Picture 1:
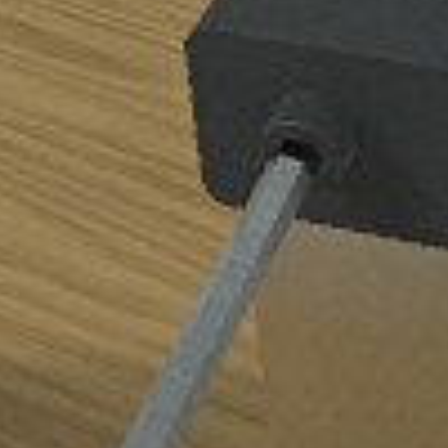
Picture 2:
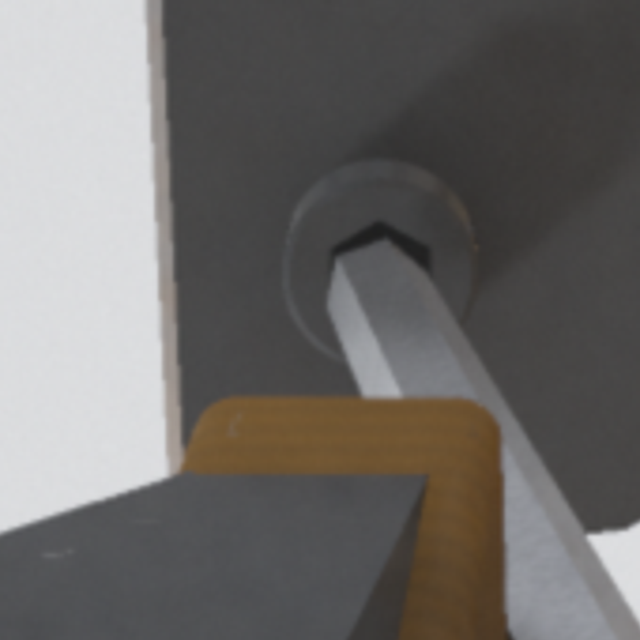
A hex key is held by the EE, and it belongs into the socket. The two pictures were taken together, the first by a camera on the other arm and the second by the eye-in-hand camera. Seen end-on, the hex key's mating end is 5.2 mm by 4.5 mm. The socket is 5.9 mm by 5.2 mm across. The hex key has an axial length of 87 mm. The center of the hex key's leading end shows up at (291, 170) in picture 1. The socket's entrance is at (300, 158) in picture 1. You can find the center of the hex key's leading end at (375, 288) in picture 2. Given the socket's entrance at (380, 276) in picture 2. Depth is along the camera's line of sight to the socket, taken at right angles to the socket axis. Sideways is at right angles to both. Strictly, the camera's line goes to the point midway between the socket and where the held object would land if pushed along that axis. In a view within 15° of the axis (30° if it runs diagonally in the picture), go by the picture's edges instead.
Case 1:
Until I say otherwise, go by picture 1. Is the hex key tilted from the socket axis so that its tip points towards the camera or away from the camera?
Towards
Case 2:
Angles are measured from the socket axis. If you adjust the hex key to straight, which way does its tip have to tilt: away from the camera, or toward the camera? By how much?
Away from the camera, 5.5 degrees
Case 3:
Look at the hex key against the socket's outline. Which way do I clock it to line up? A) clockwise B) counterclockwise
B
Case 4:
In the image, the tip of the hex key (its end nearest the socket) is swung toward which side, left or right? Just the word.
left
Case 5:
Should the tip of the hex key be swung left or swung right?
It should be swung right.
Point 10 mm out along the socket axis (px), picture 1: (267, 215)
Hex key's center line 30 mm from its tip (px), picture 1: (187, 375)
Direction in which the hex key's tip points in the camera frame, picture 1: [0.36, -0.62, 0.70]
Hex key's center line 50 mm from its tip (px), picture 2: (529, 593)
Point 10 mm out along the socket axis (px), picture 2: (379, 317)
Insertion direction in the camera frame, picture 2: [-0.09, -0.27, 0.96]
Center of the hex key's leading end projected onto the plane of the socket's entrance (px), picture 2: (376, 279)
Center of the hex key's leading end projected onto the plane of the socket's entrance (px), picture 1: (298, 156)
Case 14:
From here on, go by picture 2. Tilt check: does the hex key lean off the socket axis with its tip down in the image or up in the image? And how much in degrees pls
Up, 0.1°
